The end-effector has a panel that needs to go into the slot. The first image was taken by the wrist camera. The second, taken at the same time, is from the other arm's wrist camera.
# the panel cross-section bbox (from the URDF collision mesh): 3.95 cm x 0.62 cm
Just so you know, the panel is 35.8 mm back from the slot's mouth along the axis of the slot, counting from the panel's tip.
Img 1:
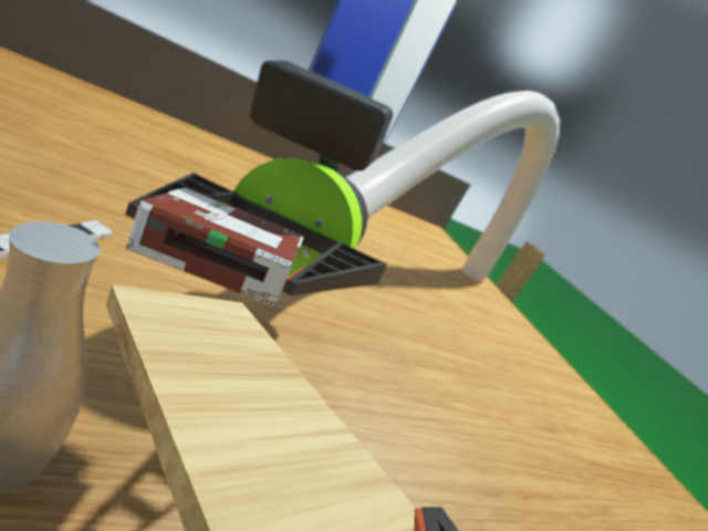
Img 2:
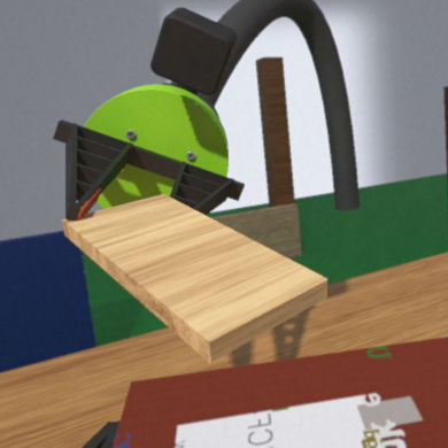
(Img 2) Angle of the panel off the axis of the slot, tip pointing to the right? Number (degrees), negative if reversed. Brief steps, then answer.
Tip at (275, 317)
50 mm back along its center line: (178, 252)
If it were straight, that would be at (261, 241)
The difference has a component of 81.3 px to the left
At about 2.97 px/mm, that's 81.3 / 2.97 = 27.4 mm
Its rear end leans asin(27.4 / 50) = 33° that way, so its tip points to the right
Answer: 33
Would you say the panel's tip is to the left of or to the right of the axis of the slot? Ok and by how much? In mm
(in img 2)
left, 1.2 mm
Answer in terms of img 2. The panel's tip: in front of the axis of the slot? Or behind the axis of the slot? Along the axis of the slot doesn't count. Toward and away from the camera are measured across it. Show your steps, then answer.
Img 2: tip at (275, 317), slot at (295, 390)
Img 1: tip at (179, 303), slot at (216, 255)
Let g be the gap along the axis, d the offset away from img 2's camera, and s the offset to the right in img 2
s ≈ -1.2 mm
In img 2 it looks 18.3 mm out along the axis: 0.65 g - 0.76 d - 0.01 s = 18.3
In img 1 it looks 17.9 mm out along the axis: 0.35 g + 0.89 d + 0.28 s = 17.9
Solving: g = 35.7 mm, d = 6.5 mm
Answer: behind
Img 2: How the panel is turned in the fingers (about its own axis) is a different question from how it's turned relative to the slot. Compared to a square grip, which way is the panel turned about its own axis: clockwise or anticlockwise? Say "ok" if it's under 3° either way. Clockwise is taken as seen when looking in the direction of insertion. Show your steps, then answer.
Across its tip, its midline runs from (209, 352) to (327, 288)
Square in the fingers, that would run from (215, 315) to (321, 318)
So it's rolled about 28° clockwise
Answer: clockwise
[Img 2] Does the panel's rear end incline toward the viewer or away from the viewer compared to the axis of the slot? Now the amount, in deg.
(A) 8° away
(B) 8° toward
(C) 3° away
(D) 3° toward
B
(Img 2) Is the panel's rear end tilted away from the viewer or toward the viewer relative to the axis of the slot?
toward
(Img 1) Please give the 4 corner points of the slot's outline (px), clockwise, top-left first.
(167, 226), (269, 267), (263, 282), (162, 242)
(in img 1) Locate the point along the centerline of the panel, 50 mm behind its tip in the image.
(241, 403)
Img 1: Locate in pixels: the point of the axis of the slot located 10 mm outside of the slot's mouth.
(209, 262)
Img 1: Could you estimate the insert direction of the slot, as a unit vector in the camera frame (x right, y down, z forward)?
[-0.04, -0.27, 0.96]
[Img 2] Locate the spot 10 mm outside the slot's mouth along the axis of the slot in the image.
(288, 356)
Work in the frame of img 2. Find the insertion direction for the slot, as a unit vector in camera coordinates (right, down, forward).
[0.22, 0.26, -0.94]
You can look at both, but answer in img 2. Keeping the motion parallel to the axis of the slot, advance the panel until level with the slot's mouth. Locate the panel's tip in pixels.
(294, 419)
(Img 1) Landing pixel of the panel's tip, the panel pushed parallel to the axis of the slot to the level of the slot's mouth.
(211, 271)
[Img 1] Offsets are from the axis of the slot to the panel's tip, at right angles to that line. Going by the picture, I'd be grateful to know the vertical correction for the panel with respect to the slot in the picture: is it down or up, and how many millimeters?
Up, 6.2 mm
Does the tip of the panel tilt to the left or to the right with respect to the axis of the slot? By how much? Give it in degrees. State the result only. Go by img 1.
left, 32°
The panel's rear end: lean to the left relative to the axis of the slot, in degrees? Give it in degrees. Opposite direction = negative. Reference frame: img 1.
-32
